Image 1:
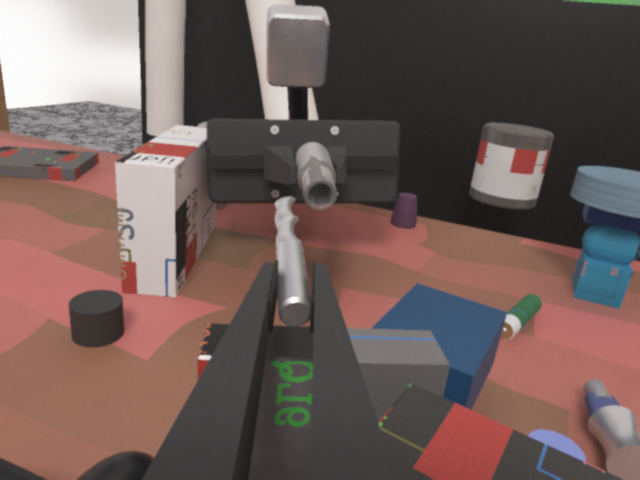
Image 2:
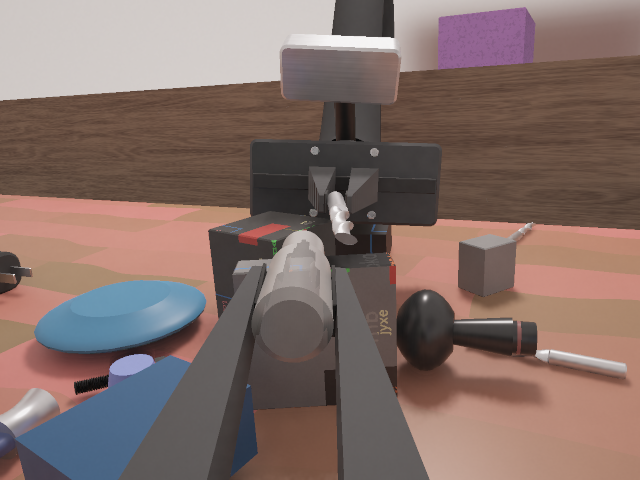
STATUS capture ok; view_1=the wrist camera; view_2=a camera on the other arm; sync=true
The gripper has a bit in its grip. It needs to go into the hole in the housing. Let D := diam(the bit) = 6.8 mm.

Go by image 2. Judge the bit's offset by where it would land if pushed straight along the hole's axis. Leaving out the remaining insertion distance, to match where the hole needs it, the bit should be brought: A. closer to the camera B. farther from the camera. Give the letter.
B

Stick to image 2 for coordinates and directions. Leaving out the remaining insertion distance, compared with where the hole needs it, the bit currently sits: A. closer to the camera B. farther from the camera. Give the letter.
A

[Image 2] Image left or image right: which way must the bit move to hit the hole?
Image left

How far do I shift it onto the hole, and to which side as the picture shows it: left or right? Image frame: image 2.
12 mm to the left
